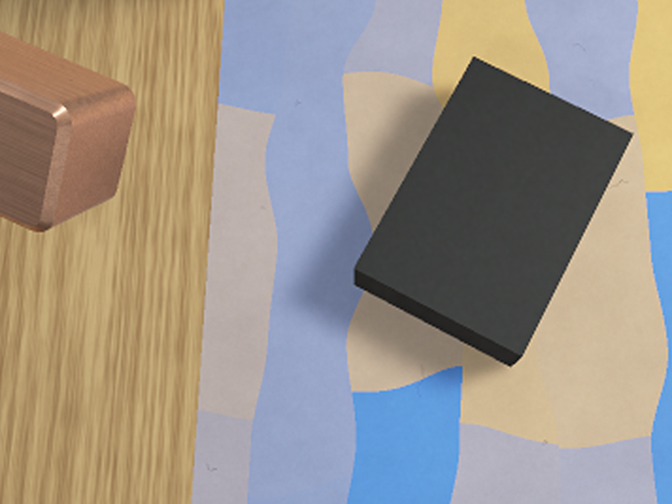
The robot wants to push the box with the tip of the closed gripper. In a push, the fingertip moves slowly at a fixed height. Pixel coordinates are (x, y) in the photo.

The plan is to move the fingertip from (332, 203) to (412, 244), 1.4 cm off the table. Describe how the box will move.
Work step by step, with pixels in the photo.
In the photo, it goes mostly right.
The center of mass is at (491, 210).
The push's line passes below the center of mass.
Pushing right, below the center of mass, turns it counterclockwise.
Answer: It slides, and turns counterclockwise by about 15° (seen from above).
